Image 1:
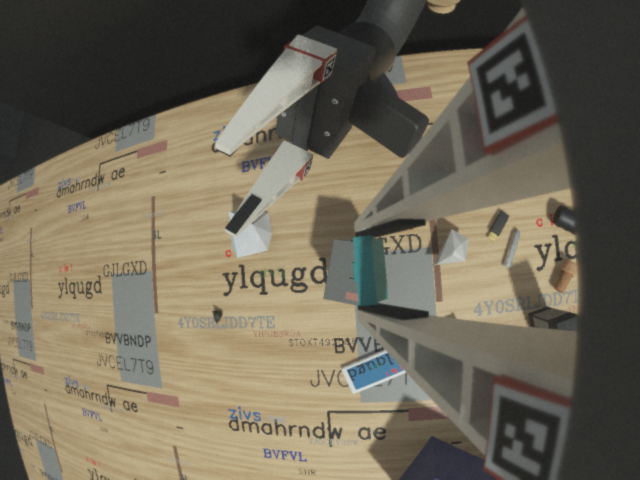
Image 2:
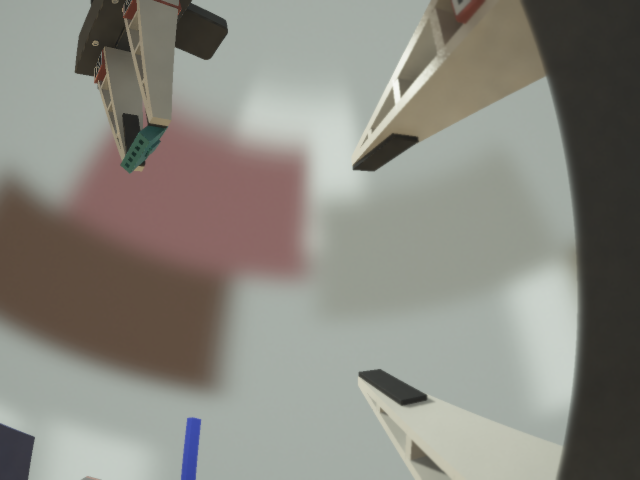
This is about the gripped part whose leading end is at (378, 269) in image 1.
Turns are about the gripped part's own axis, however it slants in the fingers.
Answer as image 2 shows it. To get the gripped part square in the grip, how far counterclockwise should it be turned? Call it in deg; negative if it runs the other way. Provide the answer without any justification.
+3
